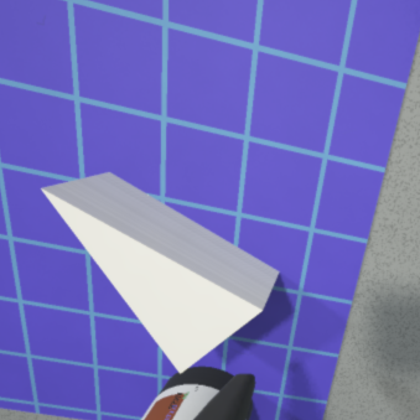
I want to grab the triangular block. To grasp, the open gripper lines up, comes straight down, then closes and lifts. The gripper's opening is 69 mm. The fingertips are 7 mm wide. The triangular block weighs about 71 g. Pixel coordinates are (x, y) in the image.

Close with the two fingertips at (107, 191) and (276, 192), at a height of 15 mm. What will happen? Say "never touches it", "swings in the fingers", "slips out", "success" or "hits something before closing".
hits something before closing
